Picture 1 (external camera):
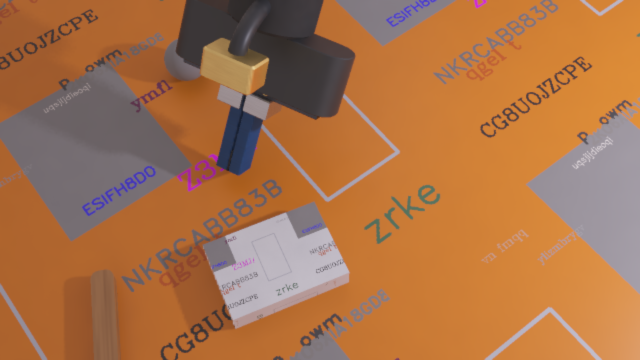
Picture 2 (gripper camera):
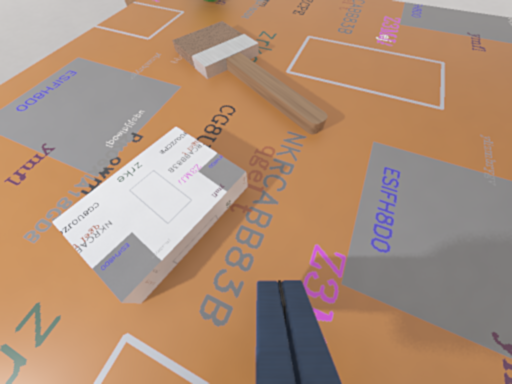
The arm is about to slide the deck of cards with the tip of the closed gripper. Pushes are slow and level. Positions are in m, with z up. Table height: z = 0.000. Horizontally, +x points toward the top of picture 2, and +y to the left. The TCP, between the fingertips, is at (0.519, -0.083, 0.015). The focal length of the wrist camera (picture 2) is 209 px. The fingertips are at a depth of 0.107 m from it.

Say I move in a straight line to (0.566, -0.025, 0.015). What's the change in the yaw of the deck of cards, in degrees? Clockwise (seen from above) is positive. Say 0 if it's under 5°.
0

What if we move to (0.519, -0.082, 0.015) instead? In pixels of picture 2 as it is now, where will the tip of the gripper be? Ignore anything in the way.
(278, 300)
